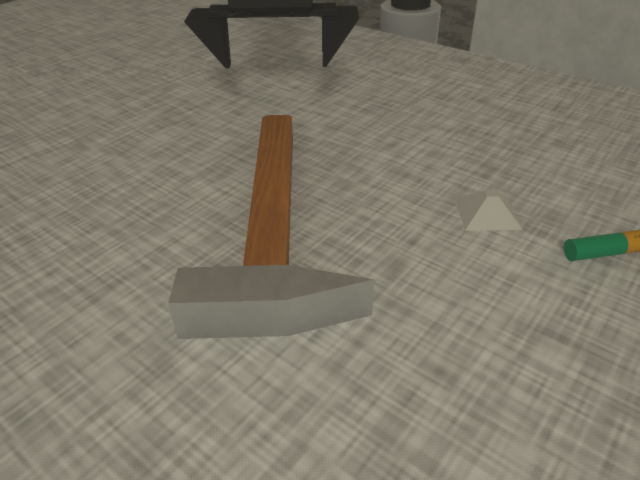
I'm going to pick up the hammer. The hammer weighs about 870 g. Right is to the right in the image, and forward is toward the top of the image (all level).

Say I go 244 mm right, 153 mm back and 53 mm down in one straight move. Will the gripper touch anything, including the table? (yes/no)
no
